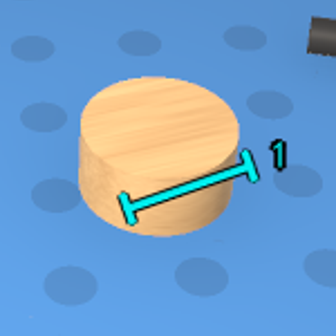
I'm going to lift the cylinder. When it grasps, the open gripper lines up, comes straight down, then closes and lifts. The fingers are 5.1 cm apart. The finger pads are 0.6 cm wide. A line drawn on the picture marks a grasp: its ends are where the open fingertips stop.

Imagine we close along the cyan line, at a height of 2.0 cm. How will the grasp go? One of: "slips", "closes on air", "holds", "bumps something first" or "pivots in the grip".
slips
